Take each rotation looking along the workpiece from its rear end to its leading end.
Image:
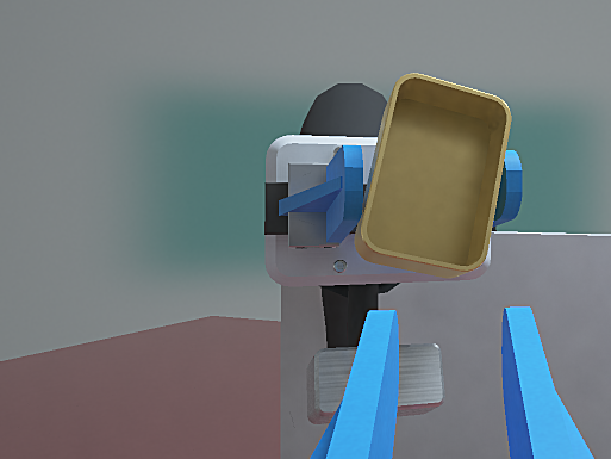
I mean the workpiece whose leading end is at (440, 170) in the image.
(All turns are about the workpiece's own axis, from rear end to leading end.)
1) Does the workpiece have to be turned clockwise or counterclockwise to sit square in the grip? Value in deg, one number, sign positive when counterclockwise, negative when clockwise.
-13
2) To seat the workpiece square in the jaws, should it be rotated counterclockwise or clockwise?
Clockwise
